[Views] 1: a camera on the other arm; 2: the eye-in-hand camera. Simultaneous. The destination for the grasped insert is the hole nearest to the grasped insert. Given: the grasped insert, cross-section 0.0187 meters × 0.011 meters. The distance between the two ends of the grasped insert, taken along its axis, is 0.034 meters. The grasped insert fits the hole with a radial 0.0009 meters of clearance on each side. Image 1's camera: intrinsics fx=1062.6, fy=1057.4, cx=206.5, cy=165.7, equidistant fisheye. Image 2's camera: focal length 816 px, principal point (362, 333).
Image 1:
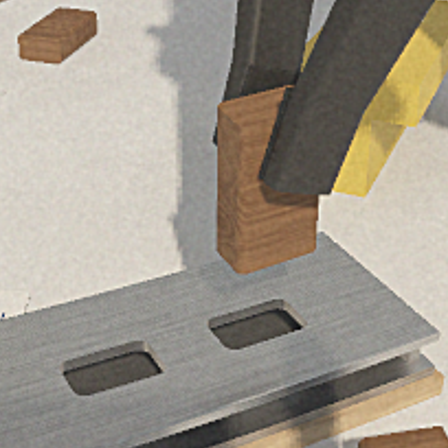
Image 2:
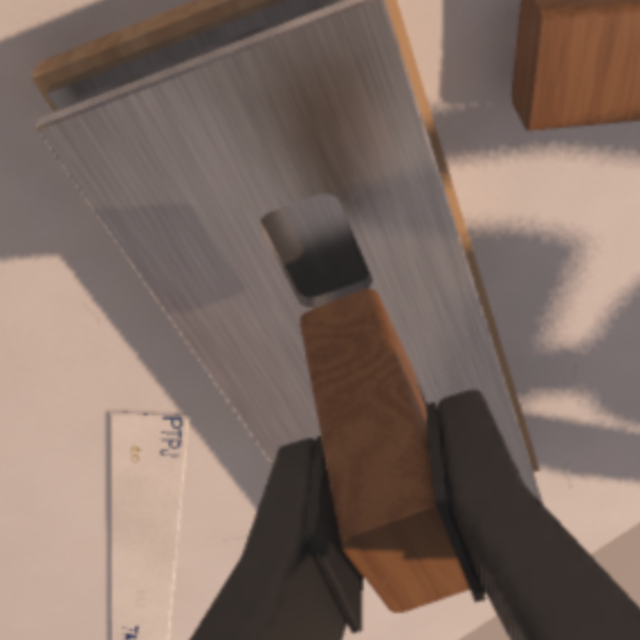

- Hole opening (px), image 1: (257, 323)
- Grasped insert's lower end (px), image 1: (266, 249)
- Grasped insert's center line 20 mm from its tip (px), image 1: (269, 166)
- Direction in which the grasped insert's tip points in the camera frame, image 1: [0.00, 0.85, 0.52]
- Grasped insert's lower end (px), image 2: (358, 346)
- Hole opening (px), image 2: (318, 254)
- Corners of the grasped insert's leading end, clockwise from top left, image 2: (294, 316), (374, 284), (415, 373), (344, 400)
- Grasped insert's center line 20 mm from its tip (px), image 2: (389, 463)
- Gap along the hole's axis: 21.8 mm
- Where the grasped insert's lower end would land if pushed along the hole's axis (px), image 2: (342, 249)
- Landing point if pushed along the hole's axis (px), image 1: (263, 333)
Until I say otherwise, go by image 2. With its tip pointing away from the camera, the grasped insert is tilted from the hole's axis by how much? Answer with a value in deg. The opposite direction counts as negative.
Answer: -1
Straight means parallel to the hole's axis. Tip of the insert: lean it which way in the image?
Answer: Right
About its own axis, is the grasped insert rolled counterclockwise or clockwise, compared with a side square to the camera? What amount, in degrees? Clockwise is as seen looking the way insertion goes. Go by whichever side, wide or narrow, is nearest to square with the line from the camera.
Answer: 9 degrees counterclockwise
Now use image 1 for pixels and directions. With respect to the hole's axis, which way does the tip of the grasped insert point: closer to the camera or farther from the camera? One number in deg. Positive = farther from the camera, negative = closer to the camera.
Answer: 4
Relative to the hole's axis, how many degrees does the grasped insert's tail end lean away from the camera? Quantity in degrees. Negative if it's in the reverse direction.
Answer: -4
